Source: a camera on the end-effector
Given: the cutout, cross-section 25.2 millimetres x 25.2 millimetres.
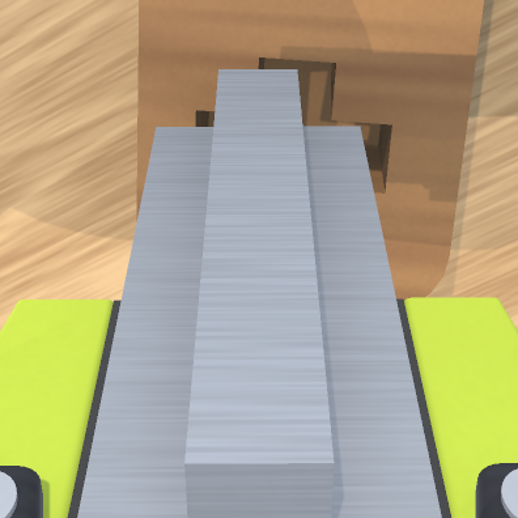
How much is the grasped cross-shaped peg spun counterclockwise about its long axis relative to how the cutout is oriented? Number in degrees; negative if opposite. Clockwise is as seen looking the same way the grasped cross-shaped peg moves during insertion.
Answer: 3
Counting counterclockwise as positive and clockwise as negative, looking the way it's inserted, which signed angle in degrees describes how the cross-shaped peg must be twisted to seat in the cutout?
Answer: -3°
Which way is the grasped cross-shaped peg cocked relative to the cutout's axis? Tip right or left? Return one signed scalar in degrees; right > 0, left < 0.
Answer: -5
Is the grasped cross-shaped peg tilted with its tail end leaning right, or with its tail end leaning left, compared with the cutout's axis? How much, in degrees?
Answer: right, 5°
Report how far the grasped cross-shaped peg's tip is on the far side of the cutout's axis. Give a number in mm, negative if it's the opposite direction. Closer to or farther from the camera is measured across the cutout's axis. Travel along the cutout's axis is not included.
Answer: -0.9
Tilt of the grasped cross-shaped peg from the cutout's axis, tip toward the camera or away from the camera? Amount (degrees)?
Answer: toward, 7°
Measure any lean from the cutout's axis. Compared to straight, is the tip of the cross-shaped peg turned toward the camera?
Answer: Yes
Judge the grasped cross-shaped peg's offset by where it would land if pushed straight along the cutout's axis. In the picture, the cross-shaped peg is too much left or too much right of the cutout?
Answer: Too much left
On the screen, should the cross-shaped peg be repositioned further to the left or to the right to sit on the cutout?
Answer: It should be repositioned further to the right.
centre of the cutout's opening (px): [291, 152]
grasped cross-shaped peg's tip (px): [258, 159]
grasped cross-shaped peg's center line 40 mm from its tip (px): [259, 419]
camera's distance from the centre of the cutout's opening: 11.5 cm
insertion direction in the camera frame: [0.07, -0.31, 0.95]
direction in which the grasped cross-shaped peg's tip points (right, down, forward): [-0.01, -0.43, 0.90]
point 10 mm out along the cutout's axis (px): [288, 186]
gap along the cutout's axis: 5.4 mm
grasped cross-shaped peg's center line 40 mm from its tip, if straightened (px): [223, 366]
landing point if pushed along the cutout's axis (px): [261, 141]
